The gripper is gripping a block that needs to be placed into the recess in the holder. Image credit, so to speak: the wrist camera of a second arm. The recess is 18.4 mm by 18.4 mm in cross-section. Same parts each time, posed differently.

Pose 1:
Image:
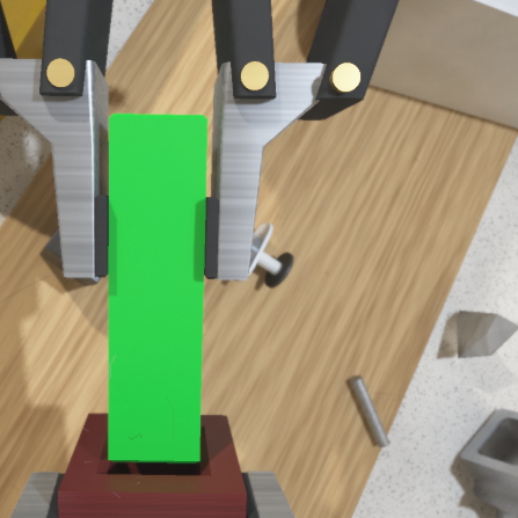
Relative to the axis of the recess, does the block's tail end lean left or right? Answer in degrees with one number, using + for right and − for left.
0.0
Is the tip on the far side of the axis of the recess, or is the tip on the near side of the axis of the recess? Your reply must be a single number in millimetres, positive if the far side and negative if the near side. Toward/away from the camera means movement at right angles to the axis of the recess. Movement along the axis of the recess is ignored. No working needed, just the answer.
0.0
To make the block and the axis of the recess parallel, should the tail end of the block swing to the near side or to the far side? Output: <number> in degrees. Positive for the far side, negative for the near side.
0.0
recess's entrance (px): (155,447)
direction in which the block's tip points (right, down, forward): [-0.02, 0.99, 0.13]

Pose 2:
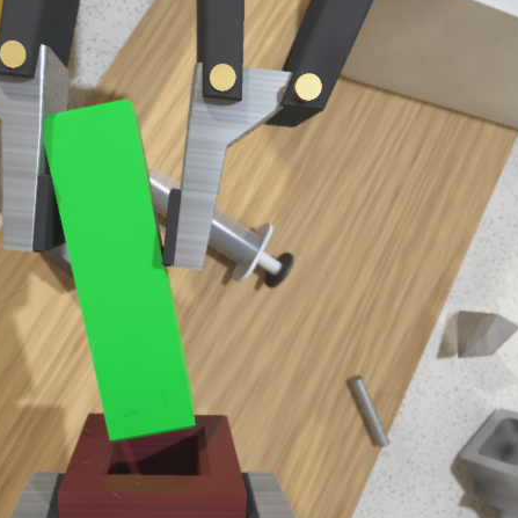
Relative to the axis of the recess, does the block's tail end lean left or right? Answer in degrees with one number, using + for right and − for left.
-11.9
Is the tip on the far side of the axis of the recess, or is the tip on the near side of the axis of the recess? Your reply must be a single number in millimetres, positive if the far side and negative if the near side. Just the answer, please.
5.2
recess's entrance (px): (155,447)
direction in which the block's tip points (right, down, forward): [0.19, 0.97, 0.13]

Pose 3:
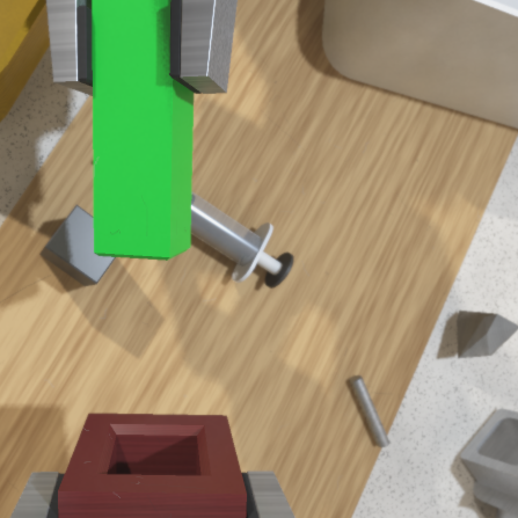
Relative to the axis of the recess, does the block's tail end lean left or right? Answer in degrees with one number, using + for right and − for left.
0.0
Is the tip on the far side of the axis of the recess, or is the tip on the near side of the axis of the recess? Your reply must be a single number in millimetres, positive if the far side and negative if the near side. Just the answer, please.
16.8
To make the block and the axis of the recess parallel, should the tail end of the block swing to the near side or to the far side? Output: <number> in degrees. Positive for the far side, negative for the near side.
2.2
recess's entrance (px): (155,447)
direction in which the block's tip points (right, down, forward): [-0.02, 0.99, 0.16]

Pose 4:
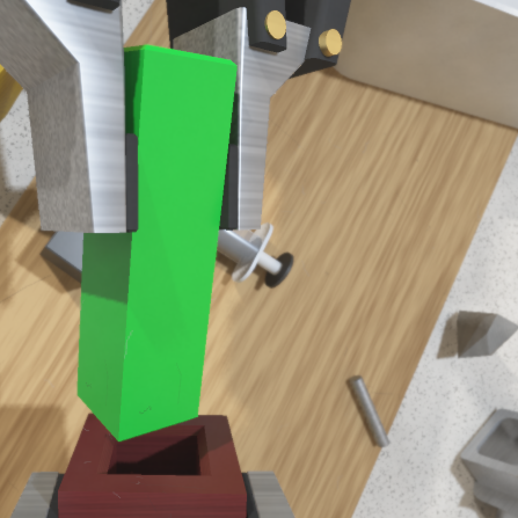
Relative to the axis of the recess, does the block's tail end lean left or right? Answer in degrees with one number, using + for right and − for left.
3.6
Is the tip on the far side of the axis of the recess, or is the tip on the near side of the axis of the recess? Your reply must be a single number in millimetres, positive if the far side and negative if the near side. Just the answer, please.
-4.4
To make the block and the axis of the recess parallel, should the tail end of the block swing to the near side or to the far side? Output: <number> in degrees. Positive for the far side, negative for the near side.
8.2
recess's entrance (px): (155,447)
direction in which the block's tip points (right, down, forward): [-0.08, 0.96, 0.26]

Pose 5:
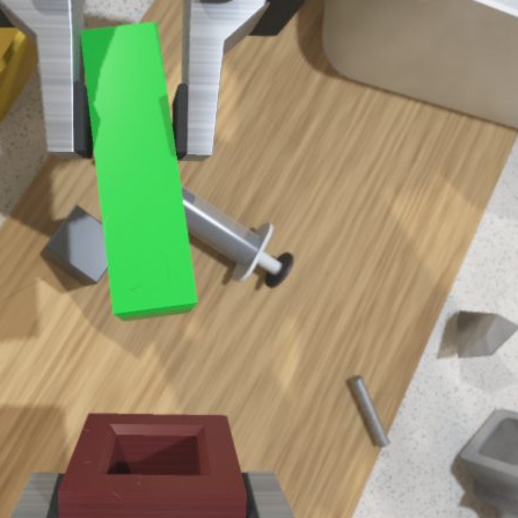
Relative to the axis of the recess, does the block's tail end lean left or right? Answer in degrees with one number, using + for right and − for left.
-8.1
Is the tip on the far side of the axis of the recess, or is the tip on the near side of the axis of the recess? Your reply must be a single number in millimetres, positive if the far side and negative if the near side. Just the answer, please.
9.8
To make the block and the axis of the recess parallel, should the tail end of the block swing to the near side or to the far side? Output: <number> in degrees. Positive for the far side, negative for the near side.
-16.9
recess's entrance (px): (155,447)
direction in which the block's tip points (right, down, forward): [0.13, 0.98, -0.16]

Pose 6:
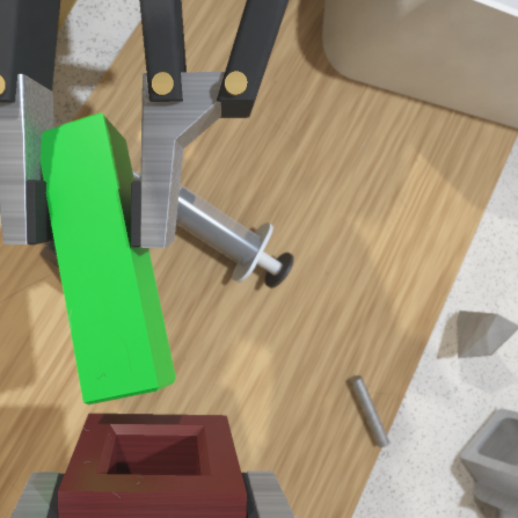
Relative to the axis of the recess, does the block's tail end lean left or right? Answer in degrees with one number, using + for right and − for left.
-12.0
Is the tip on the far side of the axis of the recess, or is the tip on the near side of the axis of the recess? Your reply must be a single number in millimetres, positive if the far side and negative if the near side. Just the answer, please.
13.3
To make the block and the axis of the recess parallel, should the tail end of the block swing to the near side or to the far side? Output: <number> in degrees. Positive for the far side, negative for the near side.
-18.0
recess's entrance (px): (155,447)
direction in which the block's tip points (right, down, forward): [0.21, 0.96, -0.17]
